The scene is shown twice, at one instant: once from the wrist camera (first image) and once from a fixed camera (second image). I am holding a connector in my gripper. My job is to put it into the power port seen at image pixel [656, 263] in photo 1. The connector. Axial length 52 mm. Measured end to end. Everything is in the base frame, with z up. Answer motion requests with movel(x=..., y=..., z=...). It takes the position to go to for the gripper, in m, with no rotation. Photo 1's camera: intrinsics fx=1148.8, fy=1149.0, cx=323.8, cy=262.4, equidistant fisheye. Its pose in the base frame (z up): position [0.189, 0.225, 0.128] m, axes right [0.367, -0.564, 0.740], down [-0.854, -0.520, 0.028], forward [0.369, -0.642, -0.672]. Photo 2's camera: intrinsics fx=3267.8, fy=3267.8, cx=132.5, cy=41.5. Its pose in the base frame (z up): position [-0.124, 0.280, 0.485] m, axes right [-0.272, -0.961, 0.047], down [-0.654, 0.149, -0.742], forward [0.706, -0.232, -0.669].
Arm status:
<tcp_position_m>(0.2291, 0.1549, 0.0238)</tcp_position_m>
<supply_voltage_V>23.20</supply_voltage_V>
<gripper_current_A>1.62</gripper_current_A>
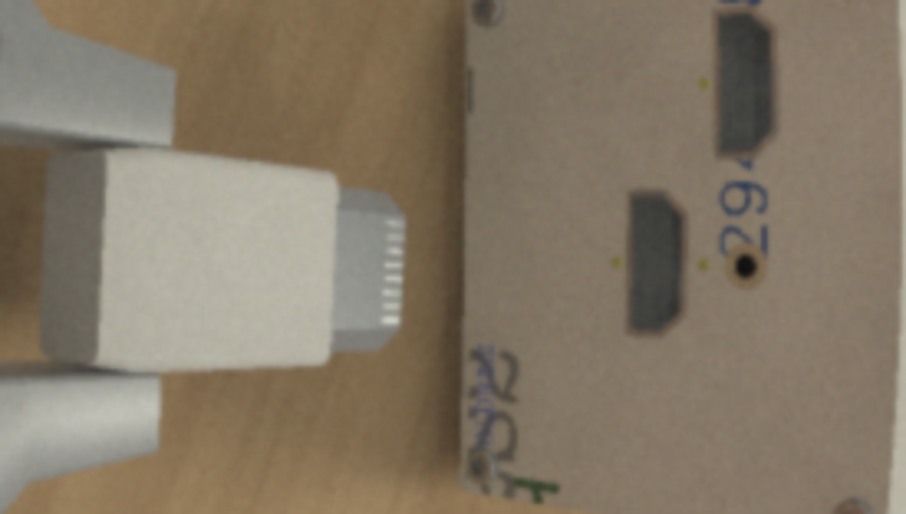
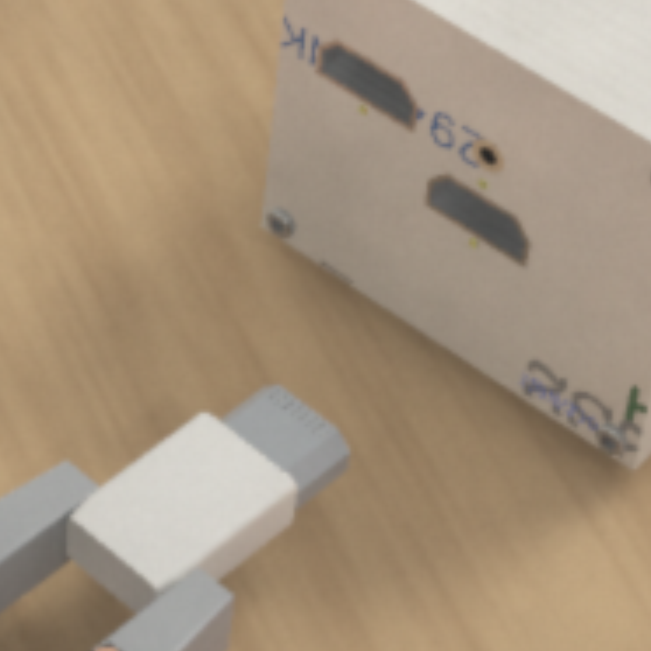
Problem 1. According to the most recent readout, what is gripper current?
1.62 A
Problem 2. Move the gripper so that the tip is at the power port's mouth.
movel(x=0.2564, y=0.1131, z=0.0418)
